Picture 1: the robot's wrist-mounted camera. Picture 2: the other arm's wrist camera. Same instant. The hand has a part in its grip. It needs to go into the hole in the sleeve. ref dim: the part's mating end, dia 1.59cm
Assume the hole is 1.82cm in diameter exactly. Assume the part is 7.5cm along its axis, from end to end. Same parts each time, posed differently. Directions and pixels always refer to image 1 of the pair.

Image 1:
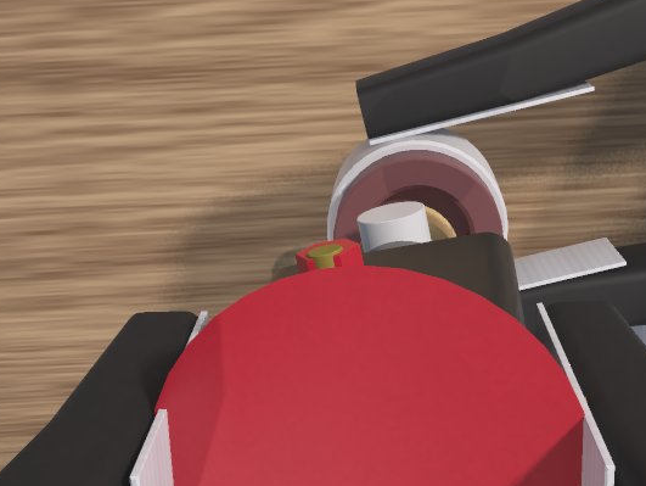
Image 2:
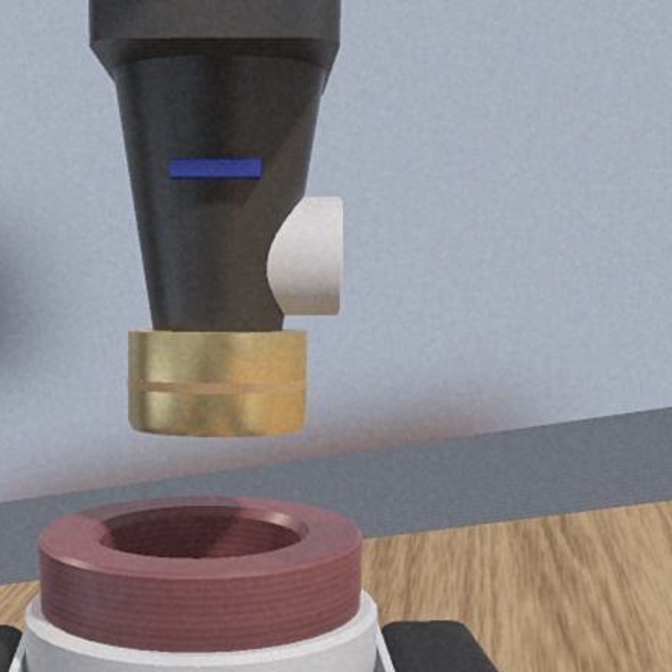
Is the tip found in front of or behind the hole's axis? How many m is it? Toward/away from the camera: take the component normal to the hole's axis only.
0.0014 m in front

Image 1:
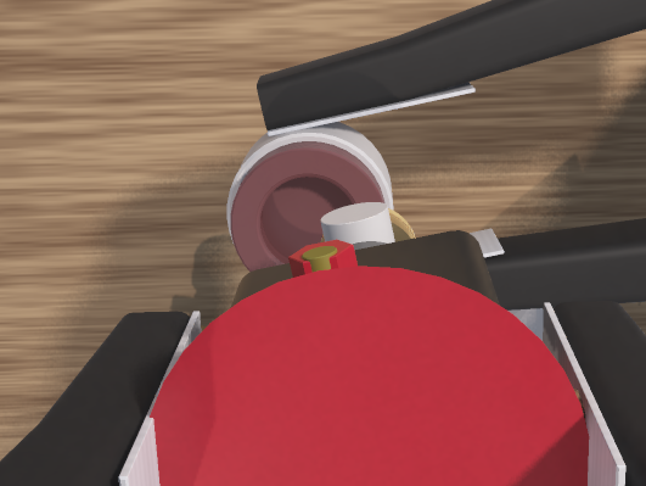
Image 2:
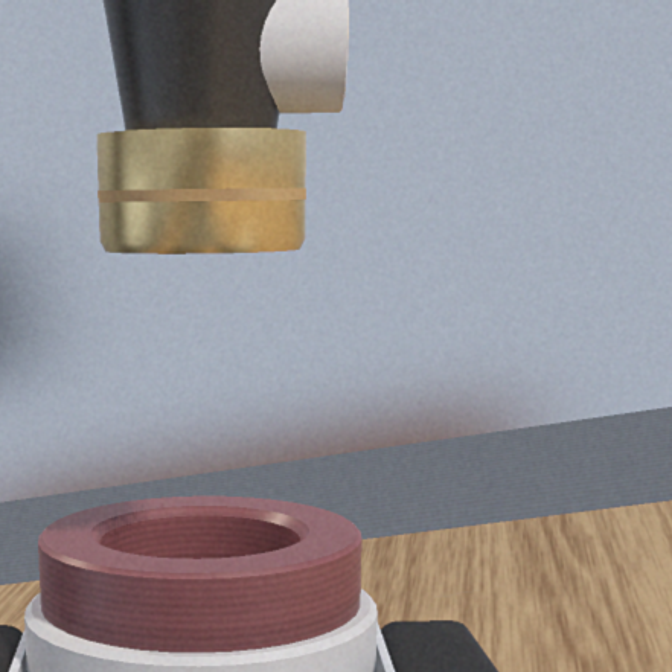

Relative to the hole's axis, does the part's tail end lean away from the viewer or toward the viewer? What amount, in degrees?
0°

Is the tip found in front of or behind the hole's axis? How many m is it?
0.0040 m in front

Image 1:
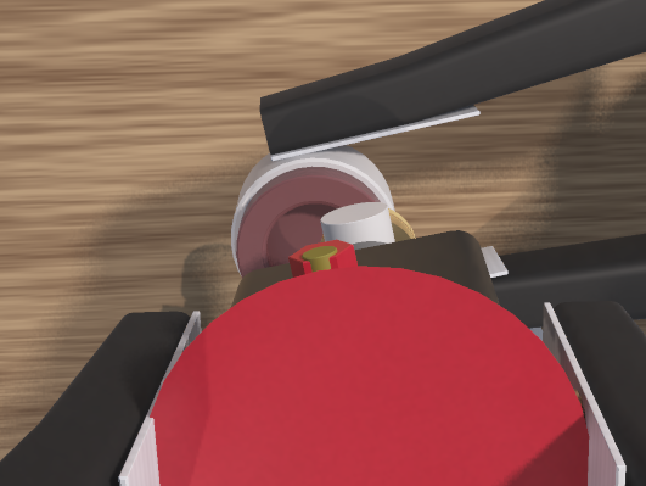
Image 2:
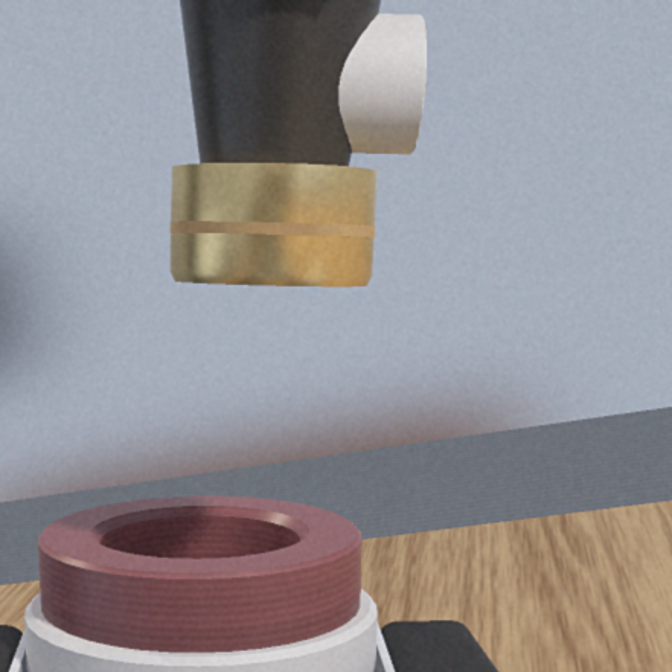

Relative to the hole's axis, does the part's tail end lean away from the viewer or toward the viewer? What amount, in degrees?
2° toward

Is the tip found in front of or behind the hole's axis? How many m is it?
0.0075 m in front
